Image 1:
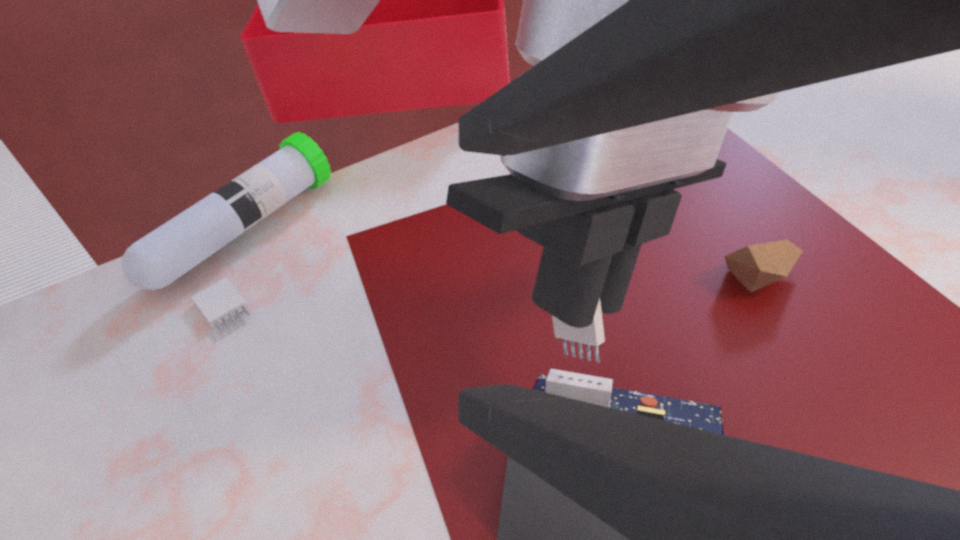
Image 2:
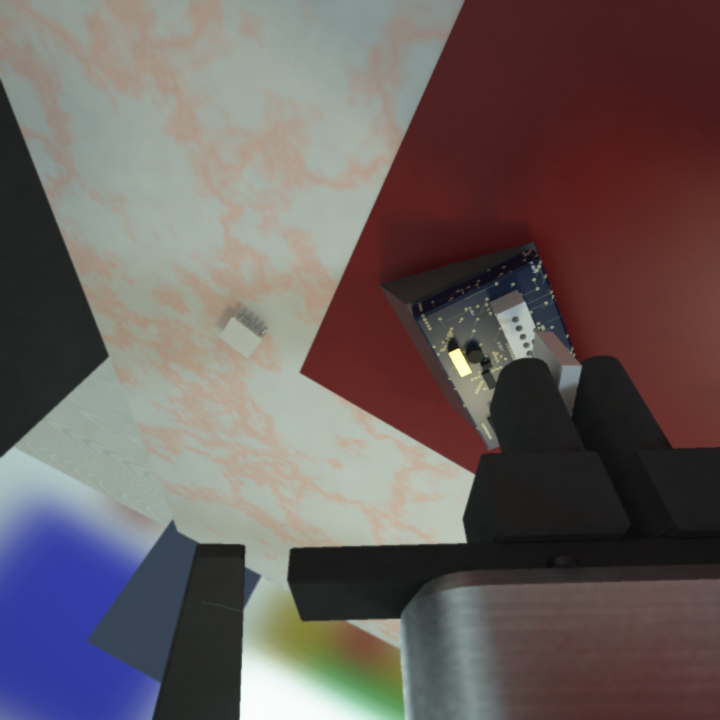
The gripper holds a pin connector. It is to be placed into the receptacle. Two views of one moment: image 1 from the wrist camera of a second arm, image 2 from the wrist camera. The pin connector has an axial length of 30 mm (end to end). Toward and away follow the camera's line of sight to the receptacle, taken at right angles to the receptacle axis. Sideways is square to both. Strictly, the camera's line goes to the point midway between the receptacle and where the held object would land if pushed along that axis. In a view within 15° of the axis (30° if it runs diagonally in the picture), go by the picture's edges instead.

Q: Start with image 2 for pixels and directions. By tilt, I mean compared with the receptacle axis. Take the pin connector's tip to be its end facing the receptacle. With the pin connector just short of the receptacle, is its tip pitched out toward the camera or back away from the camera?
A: Back away from the camera
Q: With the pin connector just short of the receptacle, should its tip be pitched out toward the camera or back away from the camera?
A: Out toward the camera
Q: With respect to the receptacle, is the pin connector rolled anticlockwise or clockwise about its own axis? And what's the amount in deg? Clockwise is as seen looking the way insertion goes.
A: 28° clockwise
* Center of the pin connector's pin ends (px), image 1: (581, 358)
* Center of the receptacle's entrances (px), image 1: (579, 379)
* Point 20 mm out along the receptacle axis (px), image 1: (584, 330)
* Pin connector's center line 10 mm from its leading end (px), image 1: (578, 332)
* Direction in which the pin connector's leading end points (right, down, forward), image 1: [0.16, 0.95, 0.28]
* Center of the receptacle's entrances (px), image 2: (522, 337)
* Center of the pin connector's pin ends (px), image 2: (532, 352)
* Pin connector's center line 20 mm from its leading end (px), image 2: (552, 382)
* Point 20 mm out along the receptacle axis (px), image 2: (544, 374)
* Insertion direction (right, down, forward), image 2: [0.00, -0.56, 0.83]
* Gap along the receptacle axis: 8.9 mm
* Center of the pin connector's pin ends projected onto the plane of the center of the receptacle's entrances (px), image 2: (522, 336)
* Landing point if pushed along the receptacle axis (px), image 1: (579, 379)
